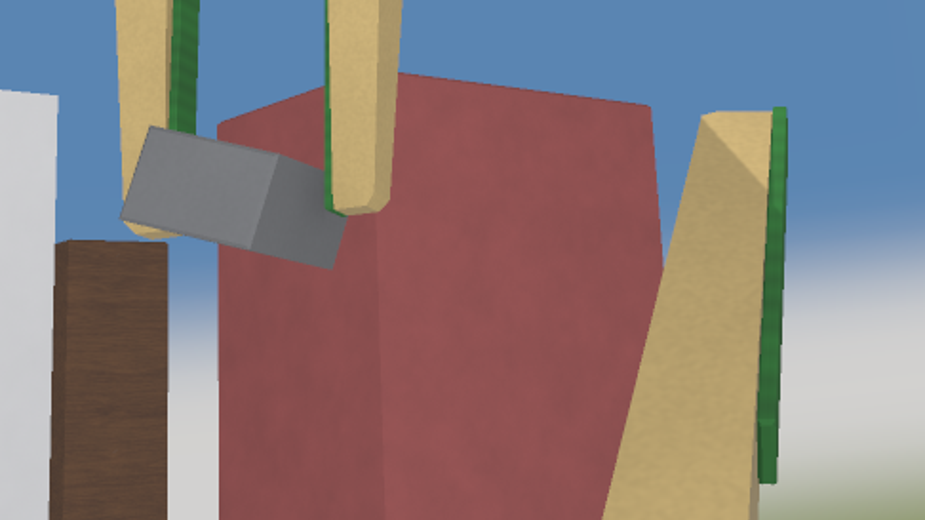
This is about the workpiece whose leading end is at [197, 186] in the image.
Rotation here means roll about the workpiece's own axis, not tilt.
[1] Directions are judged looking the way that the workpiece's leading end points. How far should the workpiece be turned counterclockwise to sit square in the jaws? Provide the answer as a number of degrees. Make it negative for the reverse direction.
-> -18.9

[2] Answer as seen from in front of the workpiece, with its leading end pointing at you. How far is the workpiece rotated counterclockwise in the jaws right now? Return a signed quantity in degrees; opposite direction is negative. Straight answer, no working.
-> -18.9

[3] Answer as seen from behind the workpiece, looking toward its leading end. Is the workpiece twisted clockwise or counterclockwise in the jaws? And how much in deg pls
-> counterclockwise, 18.9°

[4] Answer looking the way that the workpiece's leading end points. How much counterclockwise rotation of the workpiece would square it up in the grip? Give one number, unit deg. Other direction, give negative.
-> -18.9
